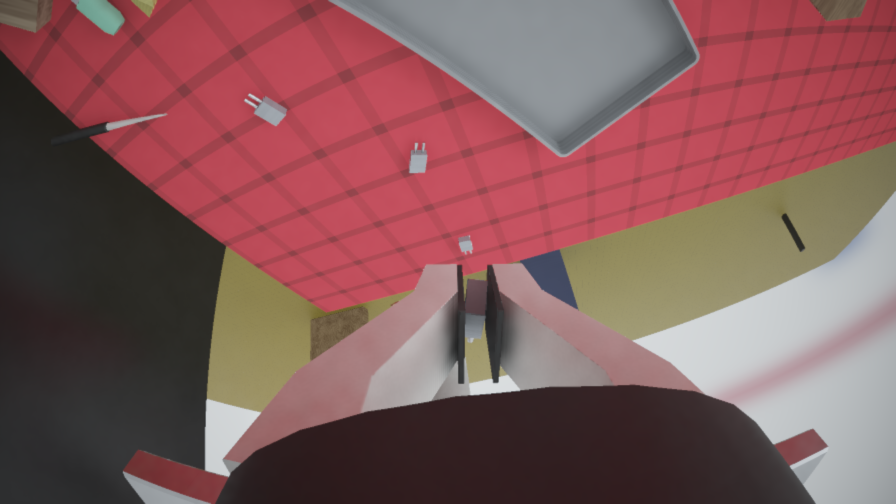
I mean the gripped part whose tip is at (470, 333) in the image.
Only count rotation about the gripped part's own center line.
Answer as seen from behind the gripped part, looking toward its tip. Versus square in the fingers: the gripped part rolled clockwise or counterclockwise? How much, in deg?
clockwise, 7°
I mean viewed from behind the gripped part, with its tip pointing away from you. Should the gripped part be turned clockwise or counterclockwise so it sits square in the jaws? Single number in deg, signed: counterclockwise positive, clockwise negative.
7
